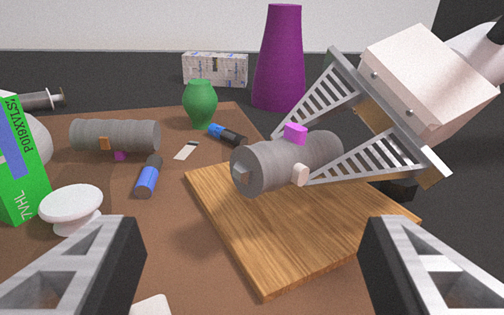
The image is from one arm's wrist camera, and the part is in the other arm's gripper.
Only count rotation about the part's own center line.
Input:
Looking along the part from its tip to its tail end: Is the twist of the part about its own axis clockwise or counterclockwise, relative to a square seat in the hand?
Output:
Counterclockwise
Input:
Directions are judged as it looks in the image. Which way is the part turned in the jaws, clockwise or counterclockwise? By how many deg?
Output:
Counterclockwise, 27.8°
